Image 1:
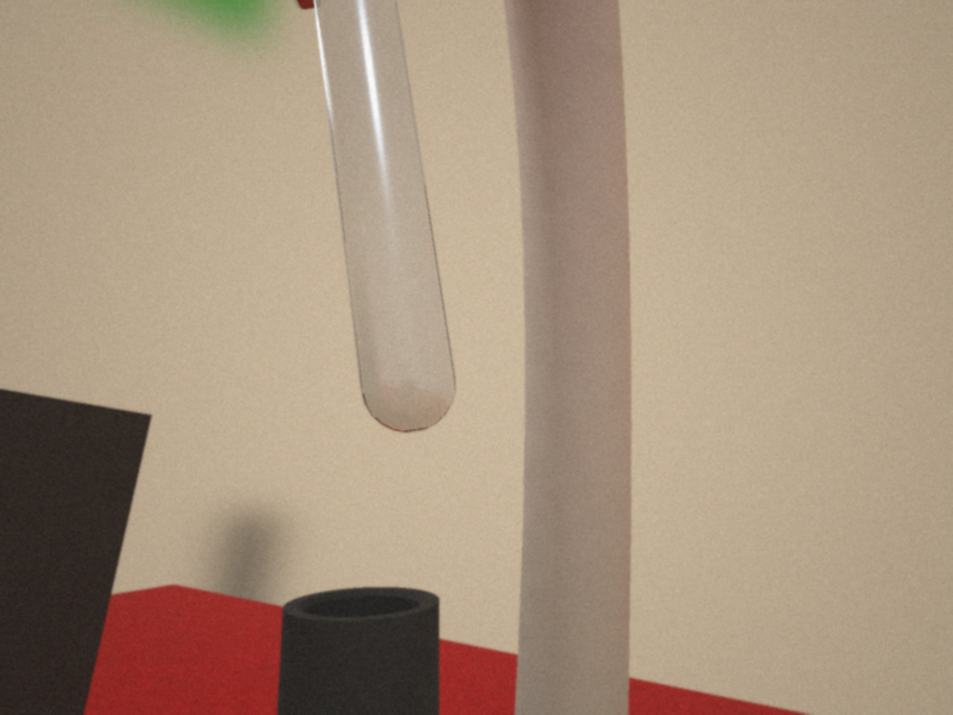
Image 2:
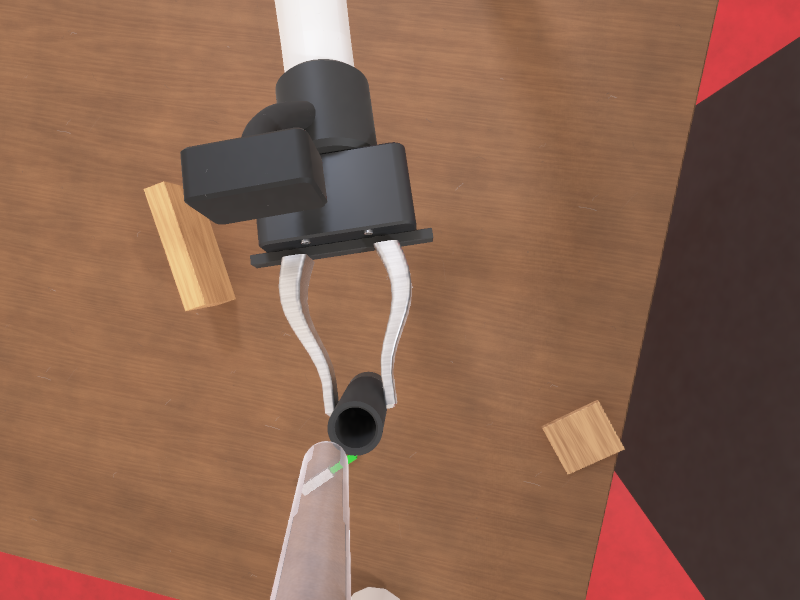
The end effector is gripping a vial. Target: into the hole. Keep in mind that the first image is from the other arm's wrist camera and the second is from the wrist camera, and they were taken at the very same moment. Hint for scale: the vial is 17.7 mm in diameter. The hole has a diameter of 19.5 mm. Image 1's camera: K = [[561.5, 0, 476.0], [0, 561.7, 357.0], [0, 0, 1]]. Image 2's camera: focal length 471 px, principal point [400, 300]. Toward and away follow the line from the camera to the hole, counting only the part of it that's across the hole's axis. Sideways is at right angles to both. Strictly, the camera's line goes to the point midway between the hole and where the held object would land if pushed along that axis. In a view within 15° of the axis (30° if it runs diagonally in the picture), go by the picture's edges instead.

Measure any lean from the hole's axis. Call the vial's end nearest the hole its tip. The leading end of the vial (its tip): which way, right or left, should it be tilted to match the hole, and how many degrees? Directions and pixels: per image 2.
Right, 7.1°

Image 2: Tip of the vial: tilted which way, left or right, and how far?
7.1° to the left

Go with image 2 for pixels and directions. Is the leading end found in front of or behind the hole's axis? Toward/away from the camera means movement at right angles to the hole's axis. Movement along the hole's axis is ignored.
behind

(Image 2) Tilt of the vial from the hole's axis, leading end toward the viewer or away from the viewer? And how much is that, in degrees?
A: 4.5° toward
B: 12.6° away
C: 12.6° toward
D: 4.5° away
D

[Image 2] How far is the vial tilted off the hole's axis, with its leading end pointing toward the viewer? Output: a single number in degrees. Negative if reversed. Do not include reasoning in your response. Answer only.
-4.5

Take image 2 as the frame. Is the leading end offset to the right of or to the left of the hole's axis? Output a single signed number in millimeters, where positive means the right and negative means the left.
-6.8

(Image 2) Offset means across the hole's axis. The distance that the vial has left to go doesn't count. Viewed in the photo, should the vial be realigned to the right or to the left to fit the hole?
Right
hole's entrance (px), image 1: [363, 601]
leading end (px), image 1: [415, 431]
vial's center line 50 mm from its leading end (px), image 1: [381, 183]
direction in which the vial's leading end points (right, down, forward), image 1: [0.16, 0.97, -0.20]
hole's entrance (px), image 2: [355, 428]
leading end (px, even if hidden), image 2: [326, 456]
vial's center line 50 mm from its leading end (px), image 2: [319, 516]
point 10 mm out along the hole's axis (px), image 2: [352, 435]
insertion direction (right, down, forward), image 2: [0.03, -0.05, 1.00]
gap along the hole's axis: 28.7 mm
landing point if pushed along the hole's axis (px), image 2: [337, 433]
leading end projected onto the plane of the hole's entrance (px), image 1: [413, 599]
